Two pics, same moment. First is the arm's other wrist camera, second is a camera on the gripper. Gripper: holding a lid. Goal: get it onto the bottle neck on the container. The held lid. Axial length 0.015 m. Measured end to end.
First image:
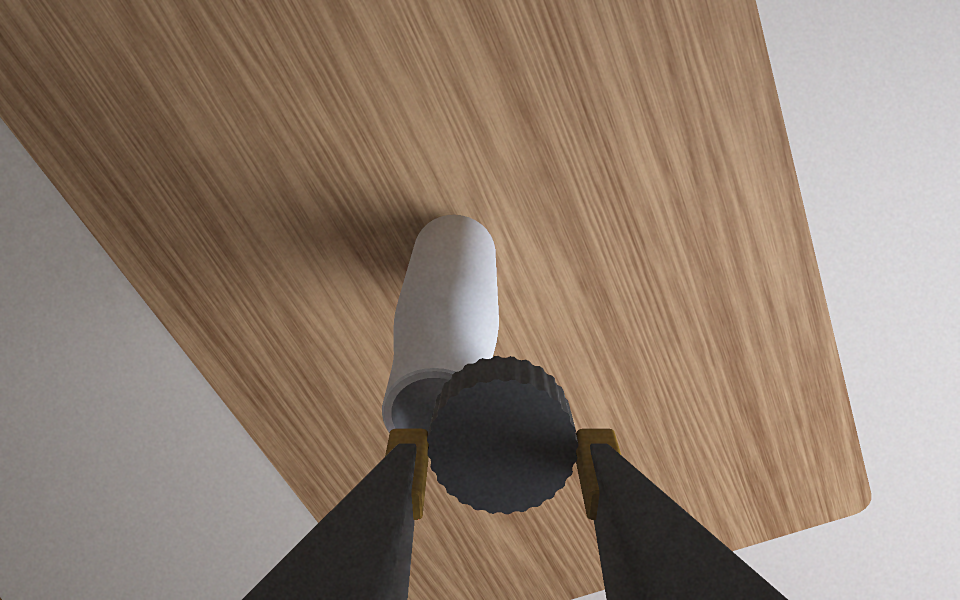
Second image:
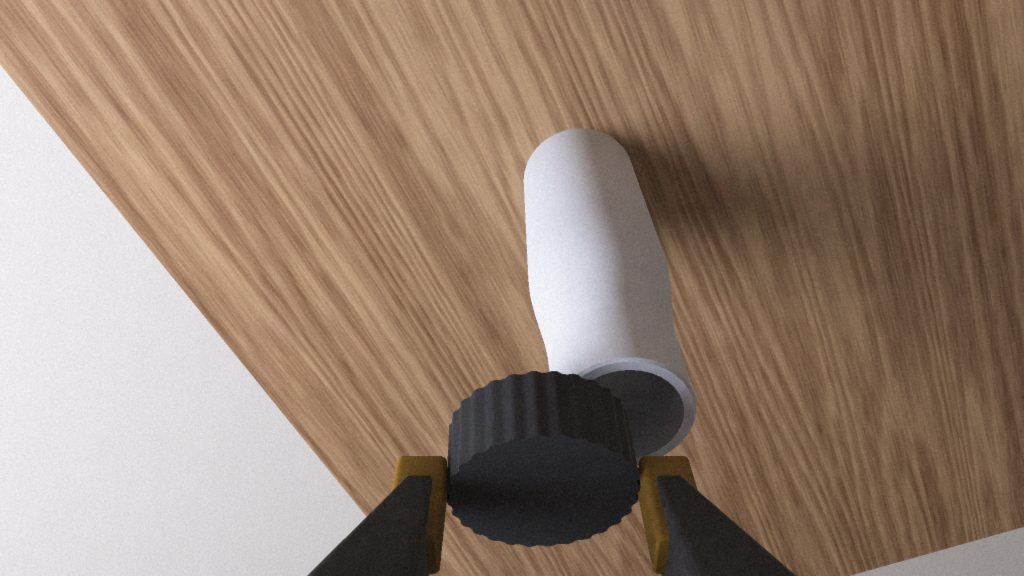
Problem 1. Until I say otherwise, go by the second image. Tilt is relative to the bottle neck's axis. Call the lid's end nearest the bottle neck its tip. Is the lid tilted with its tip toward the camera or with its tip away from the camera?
It's tilted 10° with its tip toward the camera.
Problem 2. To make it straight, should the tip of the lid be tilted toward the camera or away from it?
The tip should be tilted 10° away from the camera.
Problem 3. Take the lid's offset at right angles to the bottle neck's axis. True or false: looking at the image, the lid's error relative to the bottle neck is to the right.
False
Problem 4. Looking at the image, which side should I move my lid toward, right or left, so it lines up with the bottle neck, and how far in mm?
Right, 17.5 mm
